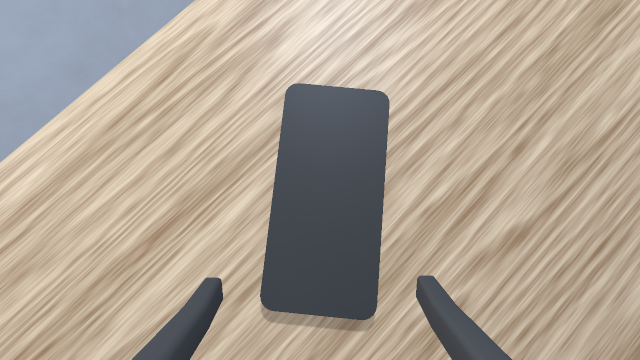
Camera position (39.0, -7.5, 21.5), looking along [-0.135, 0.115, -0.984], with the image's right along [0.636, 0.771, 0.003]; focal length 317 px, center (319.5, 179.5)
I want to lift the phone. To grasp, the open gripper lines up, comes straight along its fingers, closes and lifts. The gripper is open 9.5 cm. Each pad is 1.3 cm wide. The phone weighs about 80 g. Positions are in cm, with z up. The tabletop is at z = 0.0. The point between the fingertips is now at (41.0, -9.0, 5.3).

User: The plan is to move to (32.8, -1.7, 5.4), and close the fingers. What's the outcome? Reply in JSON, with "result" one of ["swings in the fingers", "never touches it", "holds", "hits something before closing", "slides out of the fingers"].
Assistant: {"result": "never touches it"}
